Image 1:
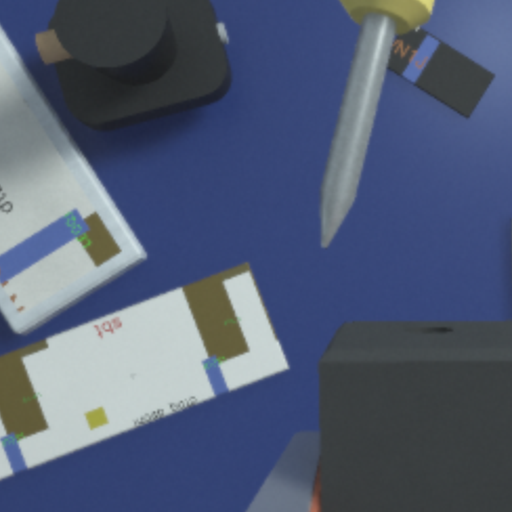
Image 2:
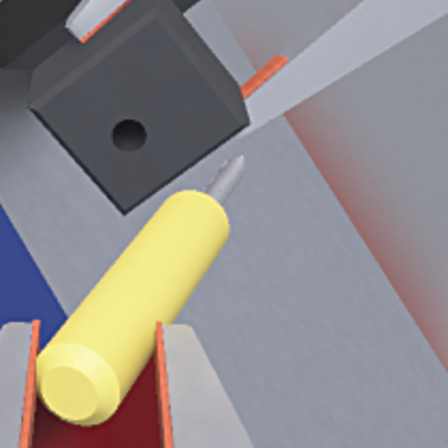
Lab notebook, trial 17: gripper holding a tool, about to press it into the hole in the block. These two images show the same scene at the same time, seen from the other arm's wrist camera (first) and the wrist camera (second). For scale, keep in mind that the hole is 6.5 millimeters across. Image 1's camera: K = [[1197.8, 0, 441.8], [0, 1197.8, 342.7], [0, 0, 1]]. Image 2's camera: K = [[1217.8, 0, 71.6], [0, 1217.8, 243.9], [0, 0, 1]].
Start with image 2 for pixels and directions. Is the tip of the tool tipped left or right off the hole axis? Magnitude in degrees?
Right, 20°
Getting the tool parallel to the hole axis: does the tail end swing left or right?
Right
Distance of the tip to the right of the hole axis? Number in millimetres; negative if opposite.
19.4
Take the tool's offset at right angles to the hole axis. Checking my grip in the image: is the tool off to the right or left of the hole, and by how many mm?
Right, 19.4 mm
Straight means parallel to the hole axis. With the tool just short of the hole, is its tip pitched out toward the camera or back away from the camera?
Back away from the camera
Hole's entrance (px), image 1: (428, 330)
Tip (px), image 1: (324, 247)
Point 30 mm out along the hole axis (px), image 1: (427, 93)
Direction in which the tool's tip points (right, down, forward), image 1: [-0.22, 0.97, -0.14]
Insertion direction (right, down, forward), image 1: [0.01, 0.99, 0.13]
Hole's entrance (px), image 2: (129, 135)
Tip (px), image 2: (243, 157)
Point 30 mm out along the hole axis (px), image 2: (132, 203)
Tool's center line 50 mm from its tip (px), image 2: (152, 280)
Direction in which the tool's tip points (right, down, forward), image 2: [0.37, -0.40, 0.84]
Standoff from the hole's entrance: 11.6 mm
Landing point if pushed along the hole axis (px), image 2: (236, 133)
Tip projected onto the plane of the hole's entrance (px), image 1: (326, 347)
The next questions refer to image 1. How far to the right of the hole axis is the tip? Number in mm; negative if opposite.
-12.6
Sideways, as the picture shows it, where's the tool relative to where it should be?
Too far left
